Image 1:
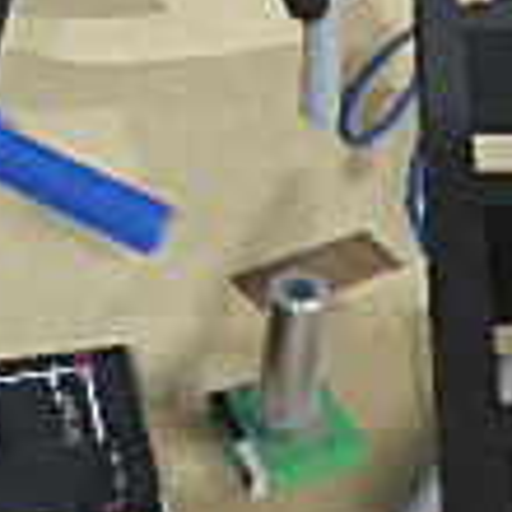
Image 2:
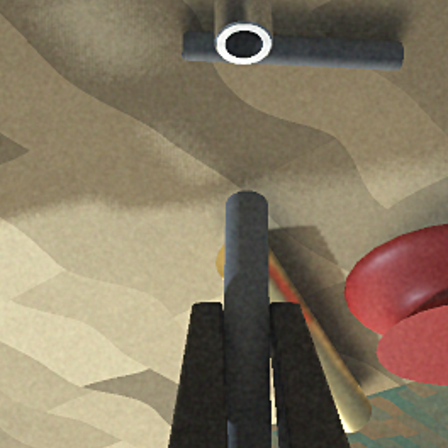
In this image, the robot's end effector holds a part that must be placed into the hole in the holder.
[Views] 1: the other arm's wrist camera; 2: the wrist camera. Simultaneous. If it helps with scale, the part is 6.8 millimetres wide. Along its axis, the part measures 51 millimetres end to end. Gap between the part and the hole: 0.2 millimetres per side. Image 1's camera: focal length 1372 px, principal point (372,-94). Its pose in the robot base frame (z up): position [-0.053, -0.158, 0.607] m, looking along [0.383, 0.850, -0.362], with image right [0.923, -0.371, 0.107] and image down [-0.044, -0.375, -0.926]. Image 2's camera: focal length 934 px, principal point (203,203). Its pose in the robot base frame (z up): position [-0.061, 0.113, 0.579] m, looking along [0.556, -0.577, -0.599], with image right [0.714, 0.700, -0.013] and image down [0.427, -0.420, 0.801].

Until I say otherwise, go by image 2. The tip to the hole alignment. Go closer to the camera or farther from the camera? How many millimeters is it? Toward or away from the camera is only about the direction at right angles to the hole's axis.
closer, 0.6 mm
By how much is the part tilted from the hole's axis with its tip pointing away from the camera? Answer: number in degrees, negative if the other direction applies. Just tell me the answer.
3
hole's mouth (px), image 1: (298,288)
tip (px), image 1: (319,116)
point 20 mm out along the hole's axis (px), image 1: (308,193)
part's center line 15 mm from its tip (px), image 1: (322,37)
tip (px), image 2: (246,201)
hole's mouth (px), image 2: (243,44)
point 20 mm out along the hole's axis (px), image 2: (245,126)
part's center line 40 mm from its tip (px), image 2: (246,429)
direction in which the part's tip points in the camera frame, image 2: [0.03, -0.77, 0.64]
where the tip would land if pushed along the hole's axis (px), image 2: (243,46)
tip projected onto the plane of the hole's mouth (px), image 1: (301,289)
